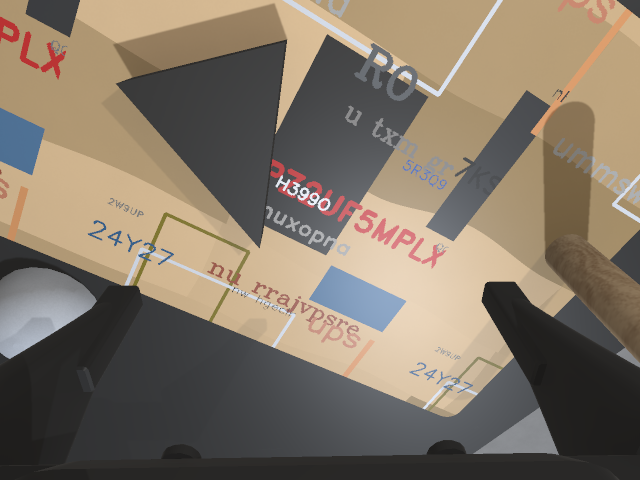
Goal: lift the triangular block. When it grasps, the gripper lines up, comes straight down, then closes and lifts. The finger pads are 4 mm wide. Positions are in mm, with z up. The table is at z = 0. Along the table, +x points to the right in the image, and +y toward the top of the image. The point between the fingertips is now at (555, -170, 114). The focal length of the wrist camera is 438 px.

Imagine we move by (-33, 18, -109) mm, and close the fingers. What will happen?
It's held firmly, and lifts cleanly.

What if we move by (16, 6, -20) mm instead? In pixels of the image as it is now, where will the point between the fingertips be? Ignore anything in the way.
(366, 237)

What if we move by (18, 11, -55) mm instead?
(361, 182)
